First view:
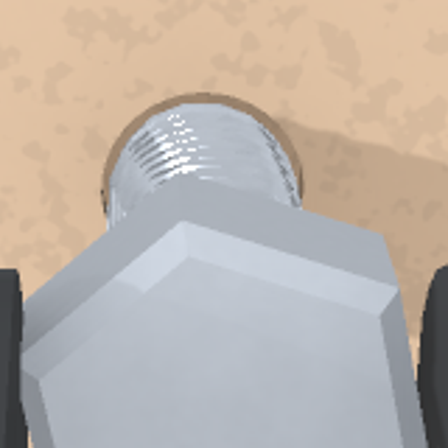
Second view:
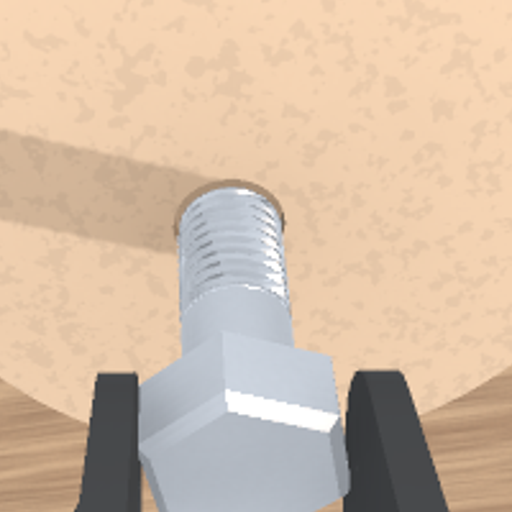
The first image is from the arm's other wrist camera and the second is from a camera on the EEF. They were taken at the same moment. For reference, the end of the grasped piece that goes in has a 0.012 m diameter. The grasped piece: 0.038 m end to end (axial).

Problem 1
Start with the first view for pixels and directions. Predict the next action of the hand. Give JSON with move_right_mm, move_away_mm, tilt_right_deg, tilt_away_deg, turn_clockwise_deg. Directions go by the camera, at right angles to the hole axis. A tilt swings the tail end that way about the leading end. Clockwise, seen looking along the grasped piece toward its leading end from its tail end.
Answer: {"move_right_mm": 0.0, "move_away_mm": 0.1, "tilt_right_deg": 0, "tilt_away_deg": 0, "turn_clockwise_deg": 0}
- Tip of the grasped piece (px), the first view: [201, 190]
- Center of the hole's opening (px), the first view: [202, 190]
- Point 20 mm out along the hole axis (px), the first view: [213, 303]
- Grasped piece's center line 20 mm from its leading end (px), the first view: [213, 303]
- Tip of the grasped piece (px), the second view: [229, 226]
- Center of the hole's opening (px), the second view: [229, 225]
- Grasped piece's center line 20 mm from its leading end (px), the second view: [237, 346]
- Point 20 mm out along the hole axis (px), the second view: [237, 345]
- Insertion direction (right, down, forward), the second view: [0.00, -0.73, 0.69]
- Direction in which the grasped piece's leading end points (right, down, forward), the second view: [0.00, -0.72, 0.69]
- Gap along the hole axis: 0.2 mm
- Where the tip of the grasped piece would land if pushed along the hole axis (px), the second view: [229, 226]
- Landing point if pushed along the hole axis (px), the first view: [201, 189]
